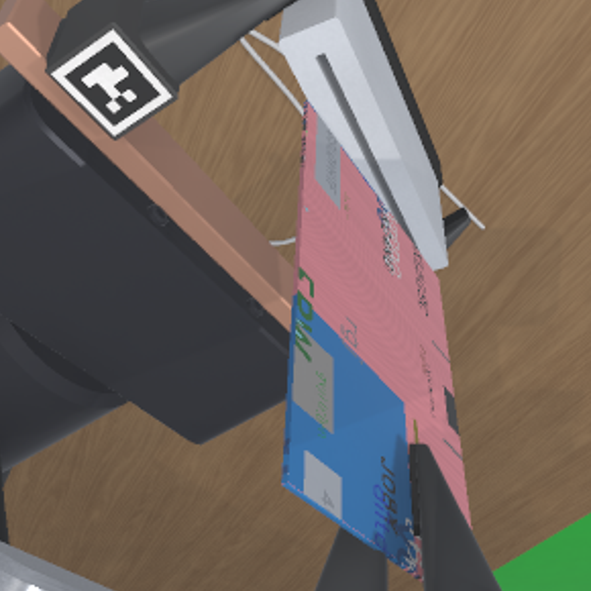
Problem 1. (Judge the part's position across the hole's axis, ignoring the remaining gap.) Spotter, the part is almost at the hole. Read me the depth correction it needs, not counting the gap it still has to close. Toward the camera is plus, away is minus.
+2.8 mm
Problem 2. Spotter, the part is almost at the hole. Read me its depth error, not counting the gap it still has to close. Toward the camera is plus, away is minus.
-2.8 mm
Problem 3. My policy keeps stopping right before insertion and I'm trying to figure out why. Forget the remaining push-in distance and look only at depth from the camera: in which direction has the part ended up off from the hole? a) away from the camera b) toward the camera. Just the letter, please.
a
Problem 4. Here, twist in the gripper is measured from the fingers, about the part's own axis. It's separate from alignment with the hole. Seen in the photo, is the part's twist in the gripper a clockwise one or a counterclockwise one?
It's a counterclockwise twist.
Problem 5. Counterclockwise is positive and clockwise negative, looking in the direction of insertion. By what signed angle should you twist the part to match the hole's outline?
-9°
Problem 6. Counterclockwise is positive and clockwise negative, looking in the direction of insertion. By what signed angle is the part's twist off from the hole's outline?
+9°
